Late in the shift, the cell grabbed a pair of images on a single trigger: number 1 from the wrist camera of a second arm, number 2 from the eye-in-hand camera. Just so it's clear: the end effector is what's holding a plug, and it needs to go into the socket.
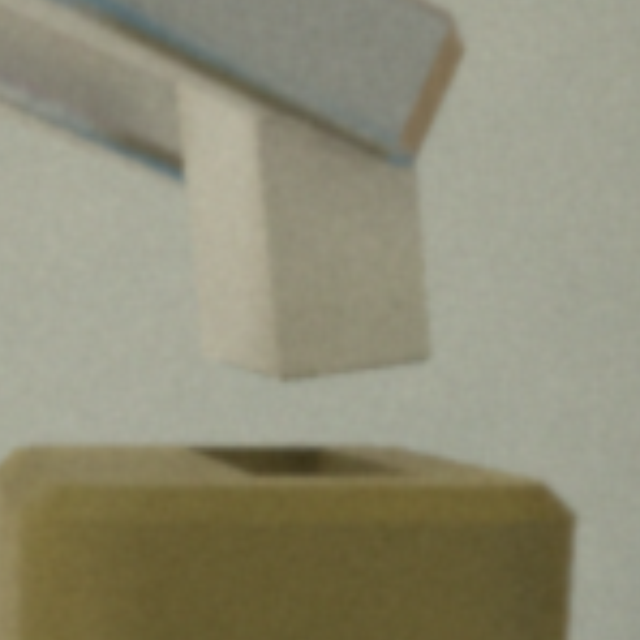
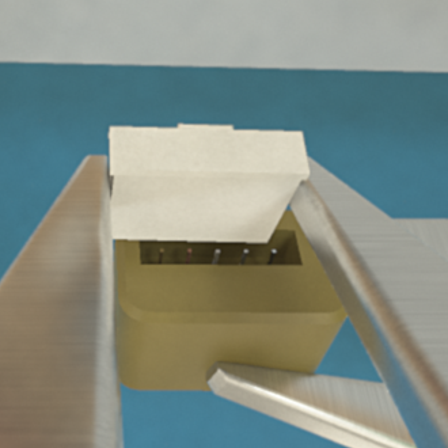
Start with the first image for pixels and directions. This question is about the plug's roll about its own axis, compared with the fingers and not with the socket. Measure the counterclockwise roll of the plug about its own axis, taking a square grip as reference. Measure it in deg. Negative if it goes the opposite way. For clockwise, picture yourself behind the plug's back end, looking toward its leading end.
0
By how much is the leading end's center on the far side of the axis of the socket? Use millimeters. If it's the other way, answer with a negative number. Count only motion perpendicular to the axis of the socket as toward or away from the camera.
7.9
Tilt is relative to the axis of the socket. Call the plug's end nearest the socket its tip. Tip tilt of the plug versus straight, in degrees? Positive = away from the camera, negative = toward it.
+3°
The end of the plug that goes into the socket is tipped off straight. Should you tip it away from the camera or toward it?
toward
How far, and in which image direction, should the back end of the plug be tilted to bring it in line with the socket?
7° to the right
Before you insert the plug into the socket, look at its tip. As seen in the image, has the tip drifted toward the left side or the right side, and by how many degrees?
The right side, 7 degrees
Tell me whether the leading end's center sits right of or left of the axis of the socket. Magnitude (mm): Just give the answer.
0.6 mm right
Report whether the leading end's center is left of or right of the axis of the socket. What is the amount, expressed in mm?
0.6 mm right
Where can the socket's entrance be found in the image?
(291, 459)
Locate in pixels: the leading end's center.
(305, 360)
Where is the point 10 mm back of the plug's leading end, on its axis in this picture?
(290, 194)
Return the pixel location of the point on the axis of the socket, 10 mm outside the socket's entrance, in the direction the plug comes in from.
(298, 287)
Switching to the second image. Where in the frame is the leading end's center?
(184, 223)
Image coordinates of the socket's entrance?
(219, 246)
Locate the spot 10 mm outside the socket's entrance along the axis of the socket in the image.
(226, 218)
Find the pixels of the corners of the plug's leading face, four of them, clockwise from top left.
(105, 203), (261, 207), (266, 243), (105, 239)
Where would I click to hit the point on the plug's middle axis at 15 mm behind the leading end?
(197, 184)
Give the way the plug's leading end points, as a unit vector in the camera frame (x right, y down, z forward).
[-0.03, 0.53, 0.85]
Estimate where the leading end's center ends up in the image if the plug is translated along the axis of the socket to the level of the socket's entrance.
(181, 239)
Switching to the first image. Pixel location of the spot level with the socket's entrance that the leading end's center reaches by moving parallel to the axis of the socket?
(301, 453)
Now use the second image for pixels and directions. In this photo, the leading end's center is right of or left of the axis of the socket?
Left
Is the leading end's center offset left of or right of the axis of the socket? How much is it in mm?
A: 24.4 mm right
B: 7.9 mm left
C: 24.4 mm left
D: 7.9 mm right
B
